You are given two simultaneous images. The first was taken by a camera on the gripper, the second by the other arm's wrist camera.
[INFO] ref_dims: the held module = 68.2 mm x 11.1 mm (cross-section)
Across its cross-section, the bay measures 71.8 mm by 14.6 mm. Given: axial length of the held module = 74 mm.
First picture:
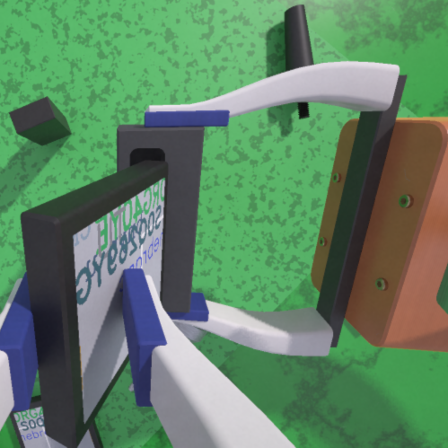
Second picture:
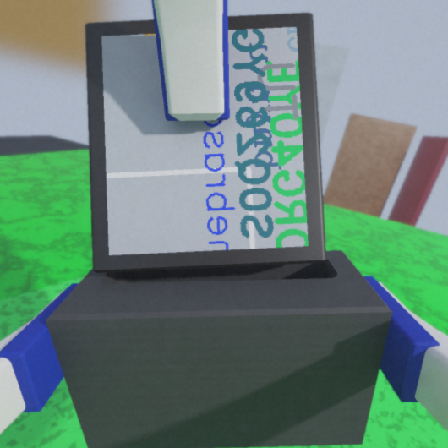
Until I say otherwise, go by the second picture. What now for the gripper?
Swing the held module's tail end 24 degrees to the near side, pivoting on its leading end. Shift the held module 3.0 mm right and 3.2 mm to the far side. Then guide it straight in.
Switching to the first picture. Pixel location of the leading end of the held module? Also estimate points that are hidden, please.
(153, 238)
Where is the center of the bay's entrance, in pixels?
(145, 229)
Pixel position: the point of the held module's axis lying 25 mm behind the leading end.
(130, 262)
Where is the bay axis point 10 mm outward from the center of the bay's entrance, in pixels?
(146, 238)
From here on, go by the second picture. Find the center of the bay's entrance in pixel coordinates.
(220, 268)
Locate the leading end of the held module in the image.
(210, 266)
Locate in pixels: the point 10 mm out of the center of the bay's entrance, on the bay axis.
(219, 240)
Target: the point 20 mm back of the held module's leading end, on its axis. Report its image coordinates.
(208, 201)
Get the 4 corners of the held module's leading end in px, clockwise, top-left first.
(94, 273), (108, 270), (315, 260), (324, 262)
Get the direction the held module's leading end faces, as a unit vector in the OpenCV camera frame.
[0.05, 1.00, -0.03]
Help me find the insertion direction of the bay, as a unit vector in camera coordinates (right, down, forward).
[0.02, 0.92, 0.39]
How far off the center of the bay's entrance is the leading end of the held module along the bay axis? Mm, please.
2.7 mm
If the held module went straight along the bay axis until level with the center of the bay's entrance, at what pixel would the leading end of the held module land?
(211, 274)
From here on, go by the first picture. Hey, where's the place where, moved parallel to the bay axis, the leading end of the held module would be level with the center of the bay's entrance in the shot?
(152, 235)
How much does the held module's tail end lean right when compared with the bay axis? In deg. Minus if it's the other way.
-24
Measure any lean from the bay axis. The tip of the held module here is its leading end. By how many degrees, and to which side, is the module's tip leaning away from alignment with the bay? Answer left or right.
24 degrees, right
